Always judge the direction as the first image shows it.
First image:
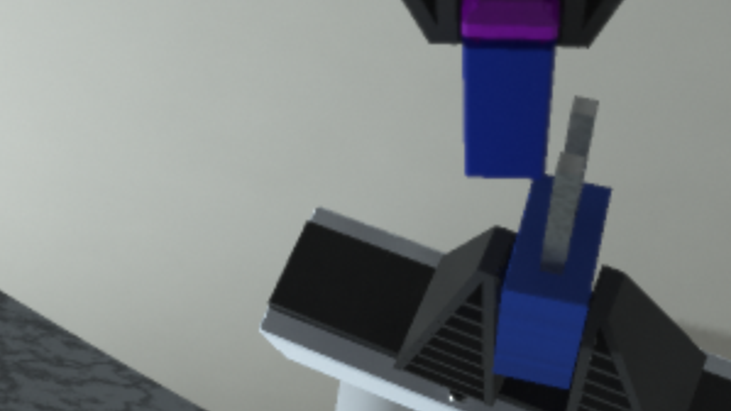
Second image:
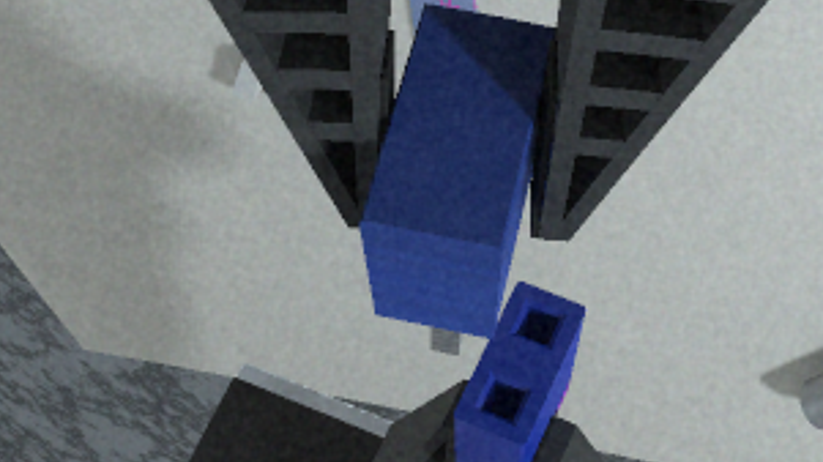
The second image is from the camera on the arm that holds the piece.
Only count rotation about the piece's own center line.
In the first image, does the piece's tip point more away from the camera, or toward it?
Toward

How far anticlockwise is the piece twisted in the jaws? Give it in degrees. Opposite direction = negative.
9.5
